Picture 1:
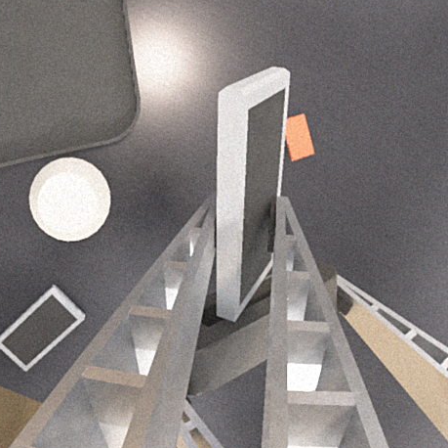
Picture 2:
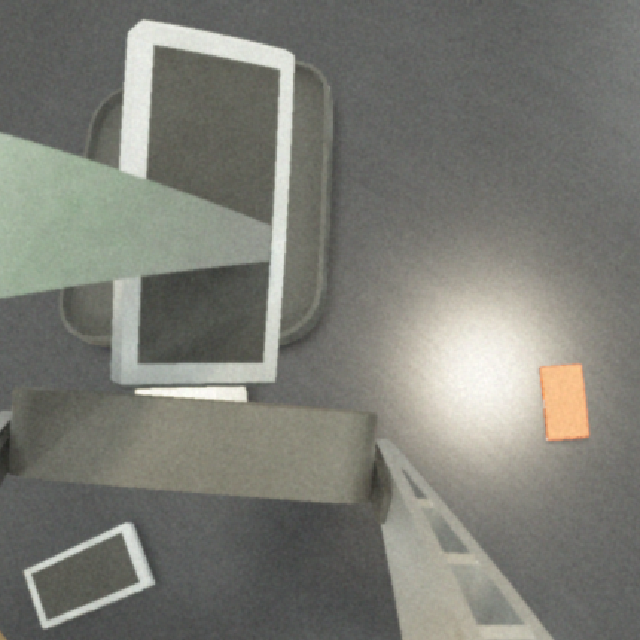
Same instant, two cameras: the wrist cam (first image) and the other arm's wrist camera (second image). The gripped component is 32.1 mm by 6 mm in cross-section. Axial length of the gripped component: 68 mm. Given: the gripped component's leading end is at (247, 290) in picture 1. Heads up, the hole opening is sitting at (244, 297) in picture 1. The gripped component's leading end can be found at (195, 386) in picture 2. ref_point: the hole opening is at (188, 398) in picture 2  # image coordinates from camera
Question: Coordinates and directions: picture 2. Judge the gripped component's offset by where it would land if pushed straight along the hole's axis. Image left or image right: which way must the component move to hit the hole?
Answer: Image left

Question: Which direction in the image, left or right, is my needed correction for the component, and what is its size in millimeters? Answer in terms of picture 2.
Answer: Left, 1.1 mm

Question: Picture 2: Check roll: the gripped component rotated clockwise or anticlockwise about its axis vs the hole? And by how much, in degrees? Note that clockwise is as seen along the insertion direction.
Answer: 27° anticlockwise

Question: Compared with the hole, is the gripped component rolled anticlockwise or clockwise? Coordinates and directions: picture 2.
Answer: anticlockwise

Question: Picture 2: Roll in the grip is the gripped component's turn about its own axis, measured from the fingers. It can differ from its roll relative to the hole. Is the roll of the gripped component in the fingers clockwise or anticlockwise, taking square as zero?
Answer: clockwise

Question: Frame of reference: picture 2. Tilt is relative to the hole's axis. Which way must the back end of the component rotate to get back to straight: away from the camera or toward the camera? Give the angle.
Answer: Away from the camera, 12°

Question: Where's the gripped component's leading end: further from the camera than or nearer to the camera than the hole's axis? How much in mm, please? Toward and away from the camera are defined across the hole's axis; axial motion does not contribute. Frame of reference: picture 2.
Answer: 0.2 mm nearer

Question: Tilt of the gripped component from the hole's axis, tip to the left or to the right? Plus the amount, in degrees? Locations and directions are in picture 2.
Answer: 1° right

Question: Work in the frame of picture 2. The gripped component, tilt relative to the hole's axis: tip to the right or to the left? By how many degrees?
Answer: 1° right

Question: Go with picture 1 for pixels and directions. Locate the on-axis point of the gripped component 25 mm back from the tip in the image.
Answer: (250, 225)

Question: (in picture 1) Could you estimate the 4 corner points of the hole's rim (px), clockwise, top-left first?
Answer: (191, 313), (275, 273), (294, 282), (207, 326)

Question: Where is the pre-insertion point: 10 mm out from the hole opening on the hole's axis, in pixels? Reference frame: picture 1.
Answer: (242, 270)

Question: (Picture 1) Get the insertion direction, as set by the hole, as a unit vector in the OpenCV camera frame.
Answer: [0.08, 0.94, 0.34]

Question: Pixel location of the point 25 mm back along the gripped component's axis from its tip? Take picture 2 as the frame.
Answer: (202, 255)

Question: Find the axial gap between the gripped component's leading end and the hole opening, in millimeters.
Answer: 2.3

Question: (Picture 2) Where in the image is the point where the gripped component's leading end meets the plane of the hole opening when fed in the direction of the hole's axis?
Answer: (194, 398)

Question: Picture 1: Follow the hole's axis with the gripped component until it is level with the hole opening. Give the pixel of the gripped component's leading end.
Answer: (247, 296)

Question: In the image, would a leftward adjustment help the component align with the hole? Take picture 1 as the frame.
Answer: Yes

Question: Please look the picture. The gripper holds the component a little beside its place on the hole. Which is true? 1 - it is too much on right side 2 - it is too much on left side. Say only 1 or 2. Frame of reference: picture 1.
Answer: 1
